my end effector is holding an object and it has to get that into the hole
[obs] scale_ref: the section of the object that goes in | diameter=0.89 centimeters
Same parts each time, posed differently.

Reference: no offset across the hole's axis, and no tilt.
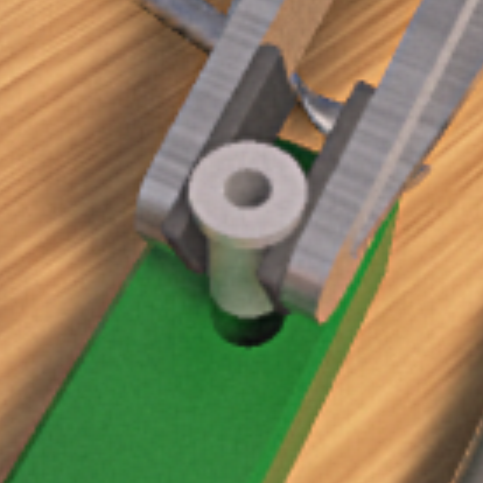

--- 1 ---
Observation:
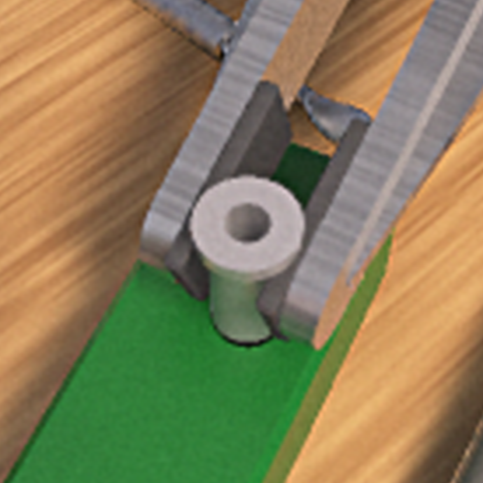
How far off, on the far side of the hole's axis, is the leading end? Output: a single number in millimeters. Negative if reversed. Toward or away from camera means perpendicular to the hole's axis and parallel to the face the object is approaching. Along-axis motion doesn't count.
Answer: 0
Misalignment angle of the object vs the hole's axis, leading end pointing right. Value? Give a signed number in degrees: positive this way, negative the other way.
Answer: 0
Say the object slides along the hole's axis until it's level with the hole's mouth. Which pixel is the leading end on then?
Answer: (247, 314)

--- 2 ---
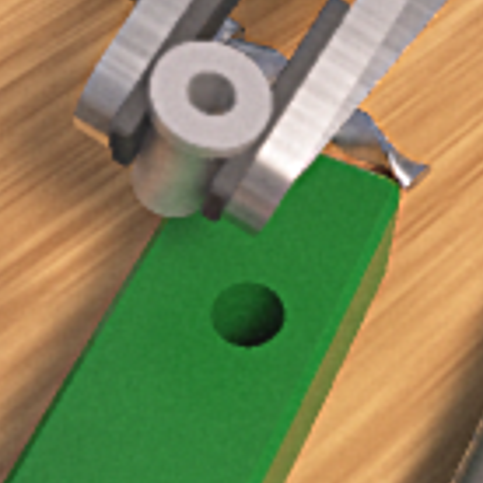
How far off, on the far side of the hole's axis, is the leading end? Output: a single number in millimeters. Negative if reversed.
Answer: 7
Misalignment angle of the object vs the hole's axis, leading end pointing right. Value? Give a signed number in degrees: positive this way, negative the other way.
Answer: -15
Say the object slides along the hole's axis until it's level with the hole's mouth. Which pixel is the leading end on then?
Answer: (180, 271)

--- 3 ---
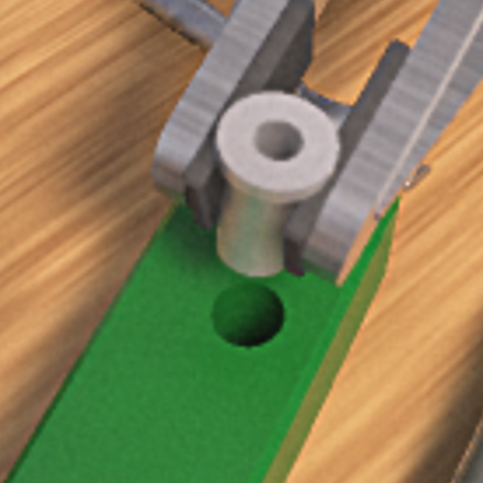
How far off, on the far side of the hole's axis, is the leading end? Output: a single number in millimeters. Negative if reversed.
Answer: 1
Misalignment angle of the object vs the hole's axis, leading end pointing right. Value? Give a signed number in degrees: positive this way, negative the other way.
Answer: -6
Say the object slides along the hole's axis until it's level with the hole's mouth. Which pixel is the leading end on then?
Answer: (255, 304)

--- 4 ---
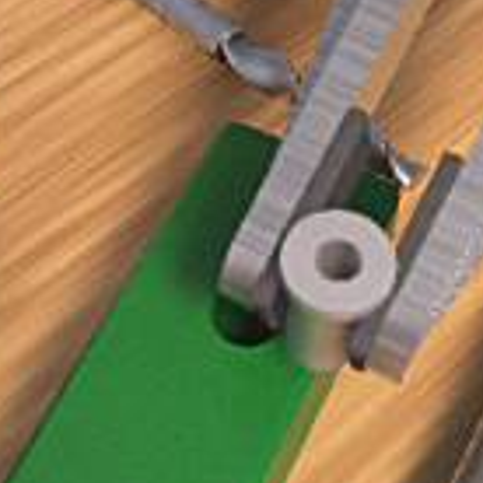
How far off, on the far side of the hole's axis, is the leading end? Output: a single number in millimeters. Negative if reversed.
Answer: -4
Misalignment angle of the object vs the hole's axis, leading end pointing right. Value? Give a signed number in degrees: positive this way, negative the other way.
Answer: -2
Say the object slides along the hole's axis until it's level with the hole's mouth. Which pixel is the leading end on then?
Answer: (320, 347)

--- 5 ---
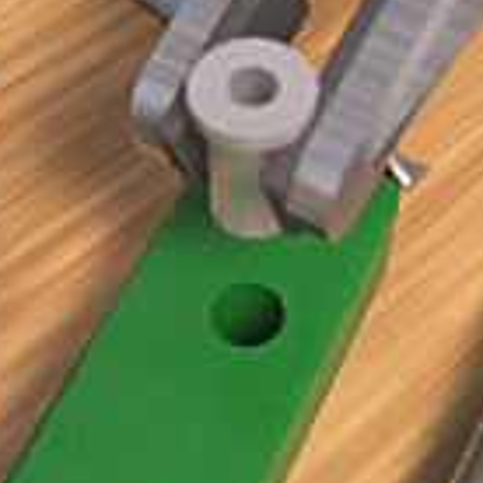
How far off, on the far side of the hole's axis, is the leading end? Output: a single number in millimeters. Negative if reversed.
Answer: 1
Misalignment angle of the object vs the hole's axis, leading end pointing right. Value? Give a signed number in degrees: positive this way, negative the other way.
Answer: 1
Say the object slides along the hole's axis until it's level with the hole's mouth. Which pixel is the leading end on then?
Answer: (253, 306)

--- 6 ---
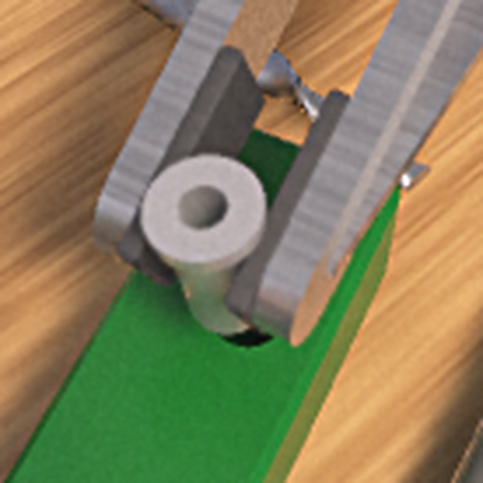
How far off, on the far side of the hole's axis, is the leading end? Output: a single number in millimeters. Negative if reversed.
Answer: -4
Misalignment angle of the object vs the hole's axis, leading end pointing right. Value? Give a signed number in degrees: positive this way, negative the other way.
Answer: 7
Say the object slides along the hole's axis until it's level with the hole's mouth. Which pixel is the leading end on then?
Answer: (230, 347)

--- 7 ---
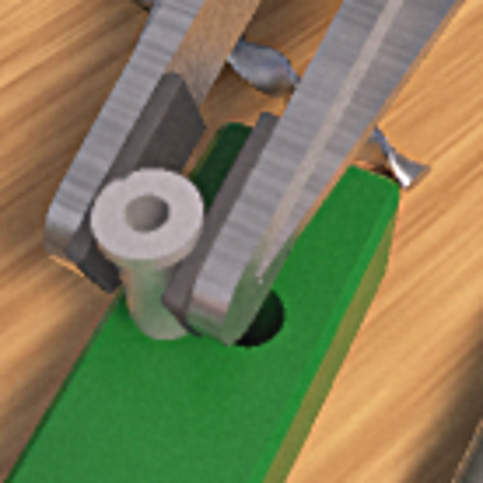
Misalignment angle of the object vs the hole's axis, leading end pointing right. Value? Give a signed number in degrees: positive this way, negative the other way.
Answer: 3
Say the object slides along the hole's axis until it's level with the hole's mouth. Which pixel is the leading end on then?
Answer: (168, 316)
